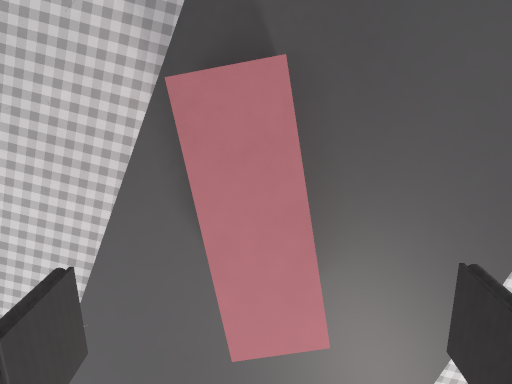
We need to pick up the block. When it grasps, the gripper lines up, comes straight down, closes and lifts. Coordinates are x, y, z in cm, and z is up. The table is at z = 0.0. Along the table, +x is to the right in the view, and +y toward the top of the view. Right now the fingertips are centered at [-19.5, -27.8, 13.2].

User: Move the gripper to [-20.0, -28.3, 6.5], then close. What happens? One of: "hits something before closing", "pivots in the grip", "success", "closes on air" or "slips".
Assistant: closes on air

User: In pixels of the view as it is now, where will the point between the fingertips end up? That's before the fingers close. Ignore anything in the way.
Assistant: [252, 227]

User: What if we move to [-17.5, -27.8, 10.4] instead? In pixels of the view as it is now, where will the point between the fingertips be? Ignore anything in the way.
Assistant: [329, 257]

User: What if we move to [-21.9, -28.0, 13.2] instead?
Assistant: [164, 317]
